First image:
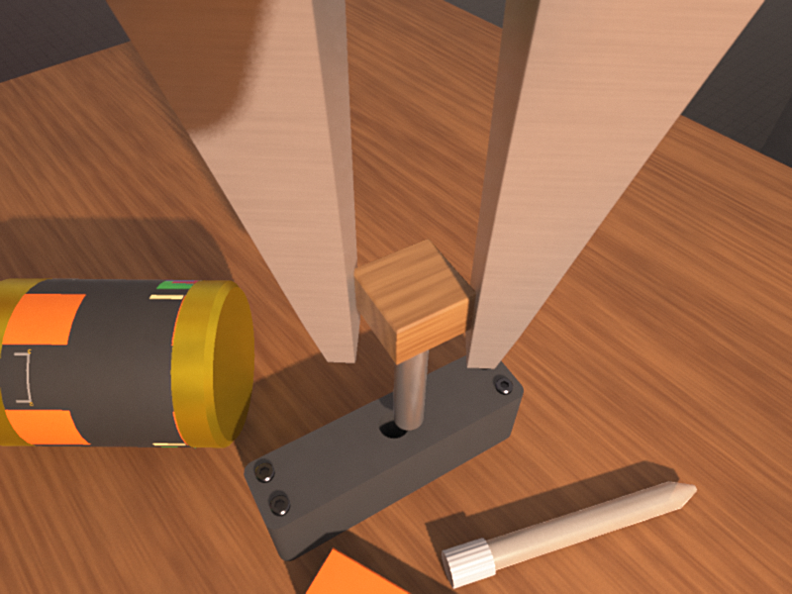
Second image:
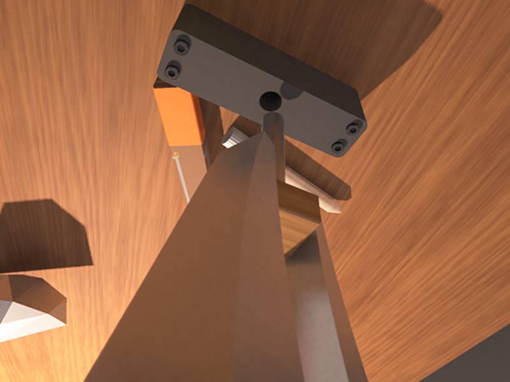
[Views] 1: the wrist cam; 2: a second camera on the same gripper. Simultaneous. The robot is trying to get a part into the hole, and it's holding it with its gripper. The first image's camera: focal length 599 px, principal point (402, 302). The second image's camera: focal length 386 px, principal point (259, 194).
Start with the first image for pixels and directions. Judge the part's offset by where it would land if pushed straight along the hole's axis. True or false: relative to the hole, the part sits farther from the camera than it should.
False
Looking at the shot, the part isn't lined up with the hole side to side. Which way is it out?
Right
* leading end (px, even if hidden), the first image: (408, 418)
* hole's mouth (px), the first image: (393, 424)
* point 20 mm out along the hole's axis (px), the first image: (394, 389)
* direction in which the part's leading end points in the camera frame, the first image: [-0.01, 0.65, 0.76]
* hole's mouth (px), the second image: (270, 101)
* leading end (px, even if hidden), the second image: (272, 119)
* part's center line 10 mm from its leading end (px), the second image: (272, 134)
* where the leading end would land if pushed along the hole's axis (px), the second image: (272, 111)
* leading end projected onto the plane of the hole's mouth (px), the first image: (408, 429)
